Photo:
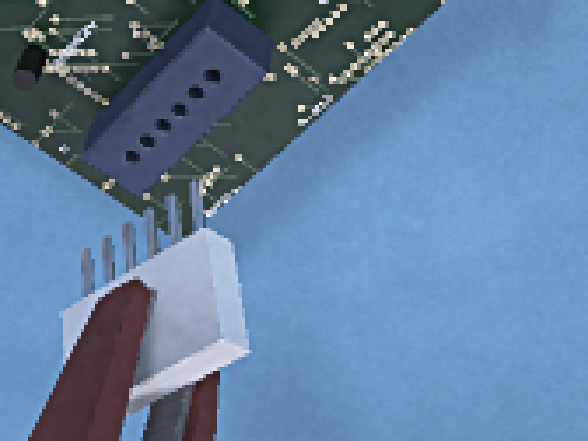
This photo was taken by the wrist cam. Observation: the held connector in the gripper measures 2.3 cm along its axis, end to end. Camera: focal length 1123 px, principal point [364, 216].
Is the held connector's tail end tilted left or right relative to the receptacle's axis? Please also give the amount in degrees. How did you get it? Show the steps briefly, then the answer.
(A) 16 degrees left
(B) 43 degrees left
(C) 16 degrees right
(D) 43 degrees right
Leading end at [138, 218]
20 mm back along its center line: [154, 367]
If it were straight, that would be at [108, 338]
The difference has a component of 53.4 px right
At about 9.54 px/mm, that's 53.4 / 9.54 = 5.6 mm
Its tail end leans asin(5.6 / 20) = 16° that way, so its leading end points left
=> C
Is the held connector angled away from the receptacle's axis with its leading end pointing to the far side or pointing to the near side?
Near side
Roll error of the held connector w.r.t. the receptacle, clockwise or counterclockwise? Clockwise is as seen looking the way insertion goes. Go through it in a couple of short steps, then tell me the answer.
Across its leading end, its midline runs from [82, 253] to [197, 182]
Matched to the receptacle, that would run from [94, 257] to [186, 177]
So it's rolled about 11° clockwise
=> Clockwise
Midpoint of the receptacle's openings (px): [171, 118]
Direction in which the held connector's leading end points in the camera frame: [-0.20, -0.81, 0.56]
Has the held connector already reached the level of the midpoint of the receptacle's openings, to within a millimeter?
No
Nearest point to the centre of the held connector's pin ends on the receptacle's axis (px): [147, 212]
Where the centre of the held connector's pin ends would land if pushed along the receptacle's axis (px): [162, 124]
